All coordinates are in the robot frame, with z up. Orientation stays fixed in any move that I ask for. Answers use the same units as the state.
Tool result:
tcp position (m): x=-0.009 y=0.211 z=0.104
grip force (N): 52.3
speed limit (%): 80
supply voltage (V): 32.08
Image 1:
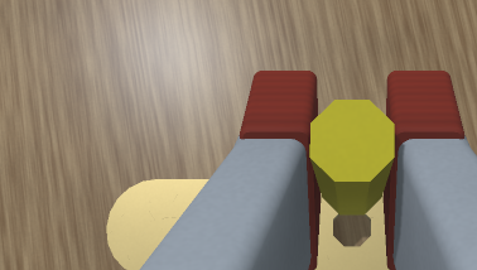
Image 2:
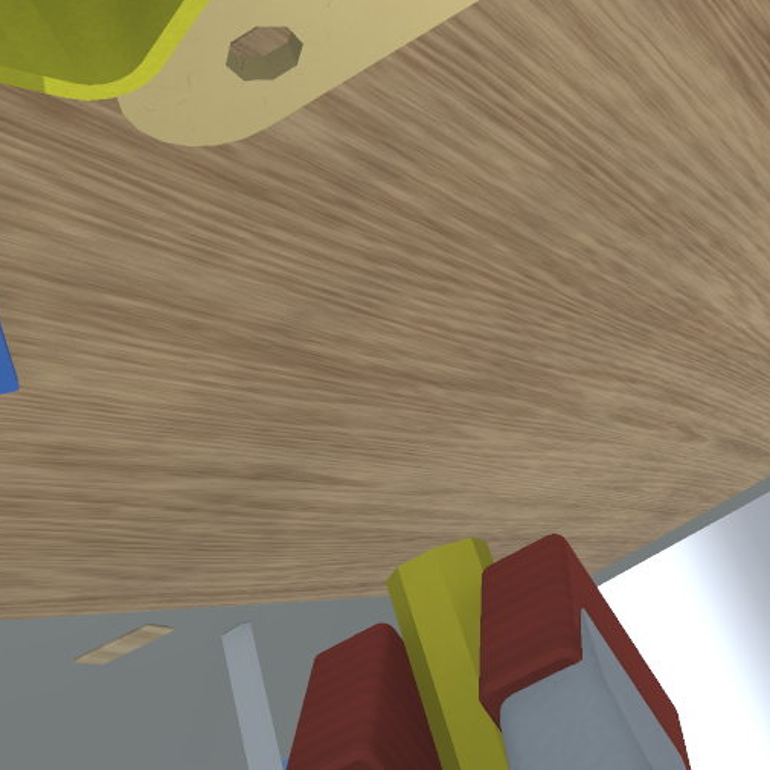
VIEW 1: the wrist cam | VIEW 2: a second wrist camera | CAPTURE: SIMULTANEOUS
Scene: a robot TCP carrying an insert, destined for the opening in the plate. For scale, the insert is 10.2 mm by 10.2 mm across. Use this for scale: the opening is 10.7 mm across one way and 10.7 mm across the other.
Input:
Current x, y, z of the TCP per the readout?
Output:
x=-0.009 y=0.211 z=0.104
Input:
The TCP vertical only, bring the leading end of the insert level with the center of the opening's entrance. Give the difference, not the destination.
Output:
x=0.000 y=0.000 z=-0.076
